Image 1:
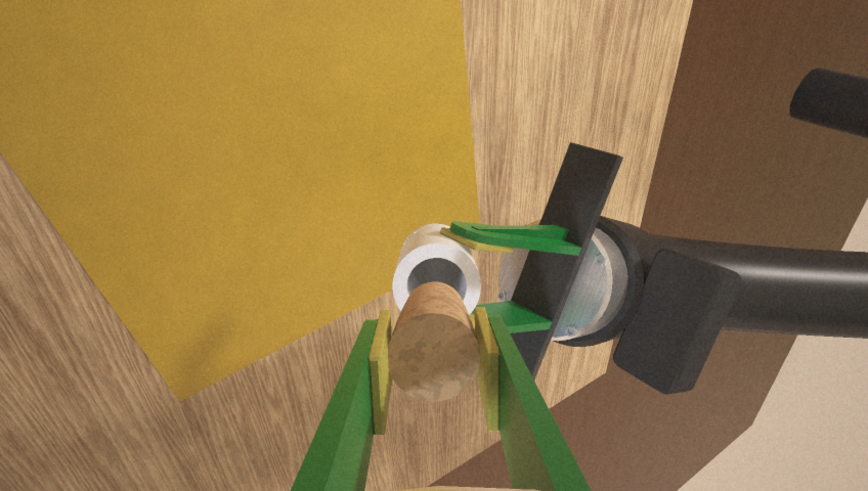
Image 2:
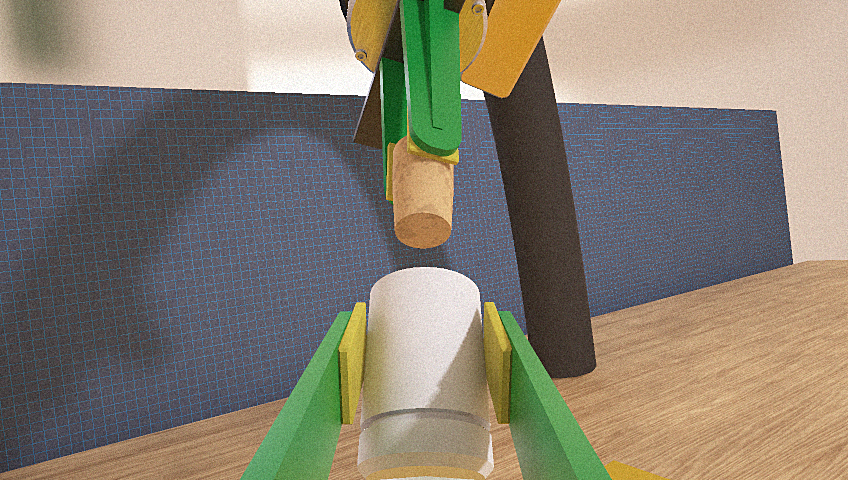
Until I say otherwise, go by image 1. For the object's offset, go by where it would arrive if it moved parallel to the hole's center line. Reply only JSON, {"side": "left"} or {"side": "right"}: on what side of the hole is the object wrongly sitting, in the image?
{"side": "left"}

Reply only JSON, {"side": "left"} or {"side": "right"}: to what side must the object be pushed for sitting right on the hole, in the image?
{"side": "right"}

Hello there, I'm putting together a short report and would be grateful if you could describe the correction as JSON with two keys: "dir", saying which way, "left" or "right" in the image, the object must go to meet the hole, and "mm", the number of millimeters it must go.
{"dir": "right", "mm": 1}
